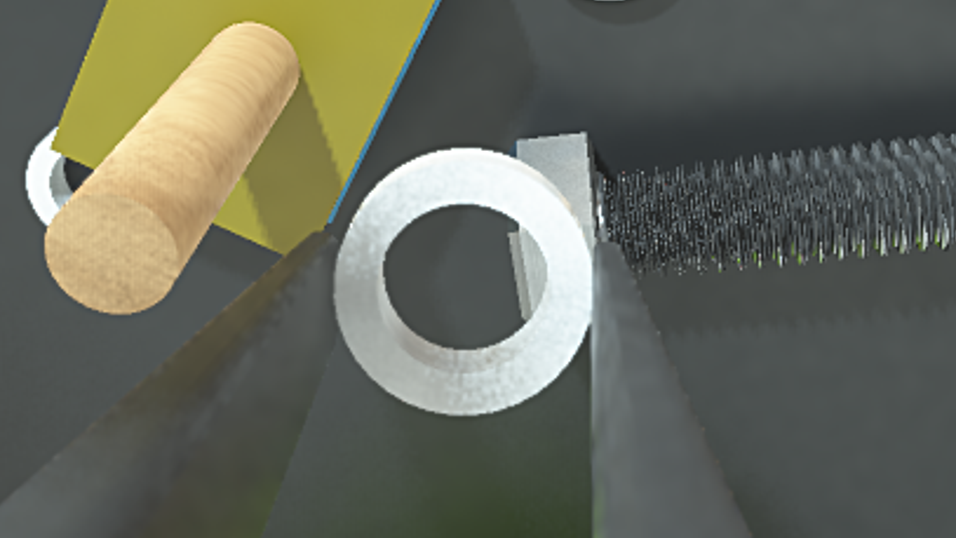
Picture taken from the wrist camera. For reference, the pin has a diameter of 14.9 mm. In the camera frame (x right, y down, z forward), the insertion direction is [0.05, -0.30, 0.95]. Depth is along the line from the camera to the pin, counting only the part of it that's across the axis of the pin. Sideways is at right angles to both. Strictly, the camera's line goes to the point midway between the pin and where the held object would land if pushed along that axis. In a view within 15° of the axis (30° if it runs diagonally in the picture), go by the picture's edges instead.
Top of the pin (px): (111, 254)
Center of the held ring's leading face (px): (465, 269)
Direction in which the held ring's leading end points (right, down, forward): [-0.03, -0.07, 1.00]
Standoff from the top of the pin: 5 mm
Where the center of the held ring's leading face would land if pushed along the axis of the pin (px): (470, 246)

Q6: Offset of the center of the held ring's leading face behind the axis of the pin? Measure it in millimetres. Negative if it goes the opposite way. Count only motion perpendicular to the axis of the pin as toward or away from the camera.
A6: -19

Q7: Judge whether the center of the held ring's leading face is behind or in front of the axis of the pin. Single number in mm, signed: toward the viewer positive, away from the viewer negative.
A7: 19

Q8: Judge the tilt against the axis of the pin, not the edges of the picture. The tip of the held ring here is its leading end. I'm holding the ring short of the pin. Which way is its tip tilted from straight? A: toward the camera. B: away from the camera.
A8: B

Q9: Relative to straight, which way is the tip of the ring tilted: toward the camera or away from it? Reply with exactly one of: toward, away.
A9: away

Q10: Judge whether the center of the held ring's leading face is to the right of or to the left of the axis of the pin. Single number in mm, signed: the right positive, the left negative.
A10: 35

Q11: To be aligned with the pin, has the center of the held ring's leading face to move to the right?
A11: No
